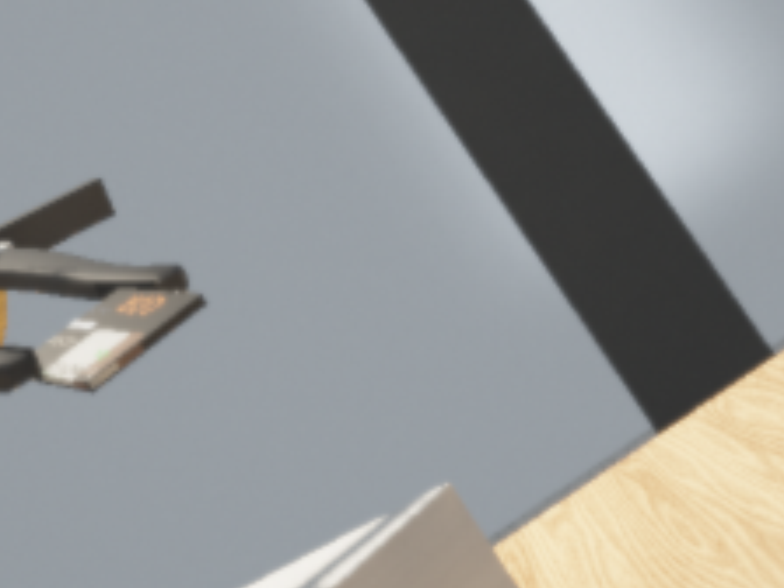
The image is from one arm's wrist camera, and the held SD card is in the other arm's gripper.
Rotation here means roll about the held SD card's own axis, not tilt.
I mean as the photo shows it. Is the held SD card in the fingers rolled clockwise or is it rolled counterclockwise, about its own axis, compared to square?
Counterclockwise

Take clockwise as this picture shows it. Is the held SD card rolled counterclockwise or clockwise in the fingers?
Counterclockwise

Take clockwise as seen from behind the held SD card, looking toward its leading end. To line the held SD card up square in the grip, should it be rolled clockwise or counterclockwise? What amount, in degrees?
Counterclockwise, 8°

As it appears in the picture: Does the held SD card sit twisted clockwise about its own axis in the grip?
No
